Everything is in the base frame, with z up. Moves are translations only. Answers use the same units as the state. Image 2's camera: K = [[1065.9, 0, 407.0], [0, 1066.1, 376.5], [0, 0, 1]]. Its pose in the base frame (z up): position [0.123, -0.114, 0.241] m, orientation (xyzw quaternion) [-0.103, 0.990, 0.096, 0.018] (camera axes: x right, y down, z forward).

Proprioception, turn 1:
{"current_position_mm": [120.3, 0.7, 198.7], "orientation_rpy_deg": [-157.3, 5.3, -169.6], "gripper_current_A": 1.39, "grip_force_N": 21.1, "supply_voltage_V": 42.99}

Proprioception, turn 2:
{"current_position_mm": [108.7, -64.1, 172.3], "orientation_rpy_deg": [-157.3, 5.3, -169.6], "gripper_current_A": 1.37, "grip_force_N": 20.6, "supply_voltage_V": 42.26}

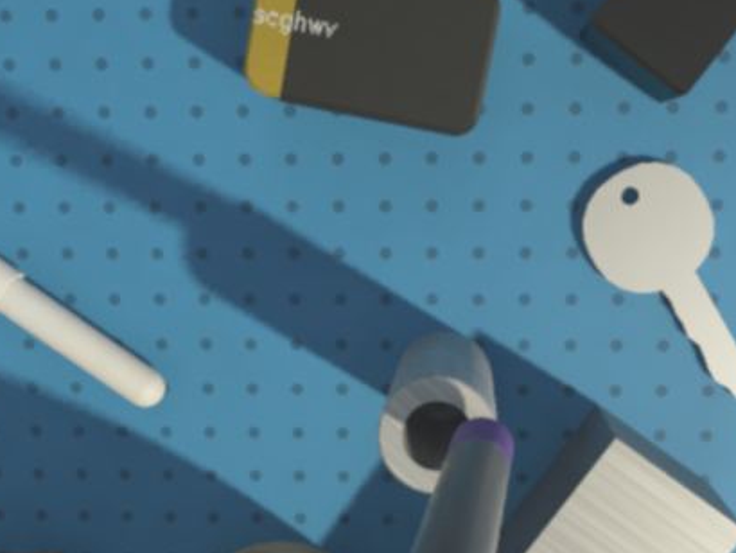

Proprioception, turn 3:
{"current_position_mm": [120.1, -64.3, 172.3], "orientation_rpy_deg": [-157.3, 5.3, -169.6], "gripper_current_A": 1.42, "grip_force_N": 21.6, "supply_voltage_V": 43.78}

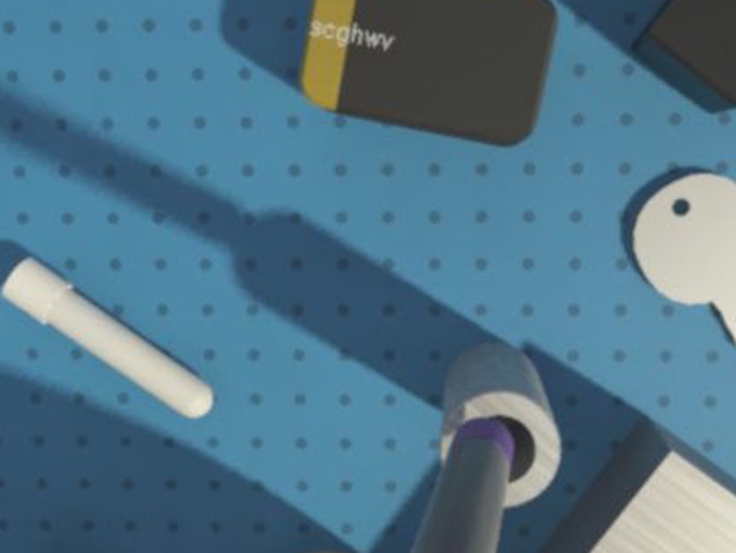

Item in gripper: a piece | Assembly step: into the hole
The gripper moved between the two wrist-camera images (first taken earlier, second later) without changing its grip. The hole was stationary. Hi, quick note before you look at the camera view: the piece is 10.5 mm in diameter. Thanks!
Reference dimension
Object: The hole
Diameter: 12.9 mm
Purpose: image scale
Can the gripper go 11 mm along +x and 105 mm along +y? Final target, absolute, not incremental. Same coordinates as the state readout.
[131.1, 40.7, 172.3]
